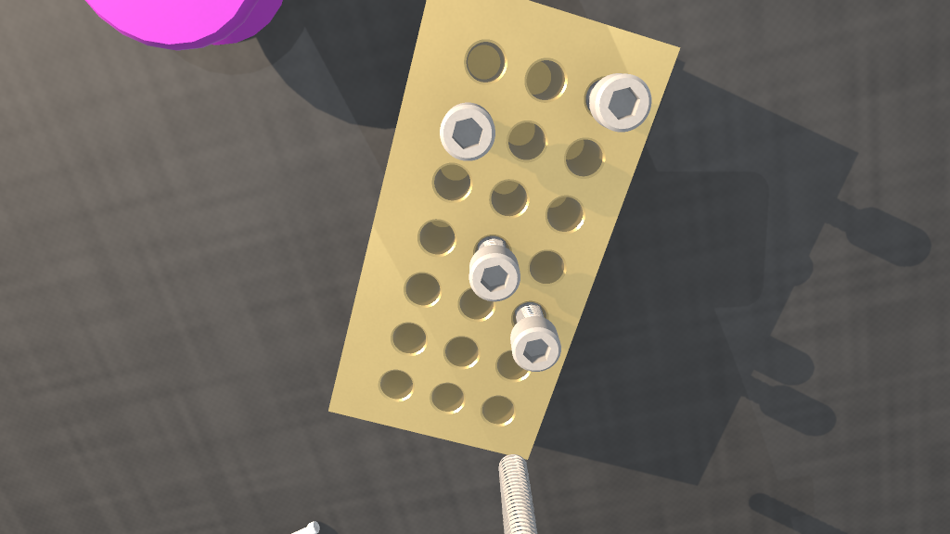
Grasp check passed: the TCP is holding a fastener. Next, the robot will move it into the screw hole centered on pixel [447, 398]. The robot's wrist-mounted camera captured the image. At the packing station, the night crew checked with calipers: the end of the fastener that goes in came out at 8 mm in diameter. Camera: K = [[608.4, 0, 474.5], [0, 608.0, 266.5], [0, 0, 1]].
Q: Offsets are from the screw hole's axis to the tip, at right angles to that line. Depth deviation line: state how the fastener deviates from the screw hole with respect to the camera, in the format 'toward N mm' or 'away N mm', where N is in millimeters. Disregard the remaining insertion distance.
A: away 12.6 mm

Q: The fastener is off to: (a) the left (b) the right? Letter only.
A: b

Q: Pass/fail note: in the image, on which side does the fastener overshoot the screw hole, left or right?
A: Right

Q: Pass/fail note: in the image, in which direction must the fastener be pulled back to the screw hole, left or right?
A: Left

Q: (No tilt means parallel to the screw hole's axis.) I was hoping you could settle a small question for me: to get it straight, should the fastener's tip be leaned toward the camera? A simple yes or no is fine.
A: Yes

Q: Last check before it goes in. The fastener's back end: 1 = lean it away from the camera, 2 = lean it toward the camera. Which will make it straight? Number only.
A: 1
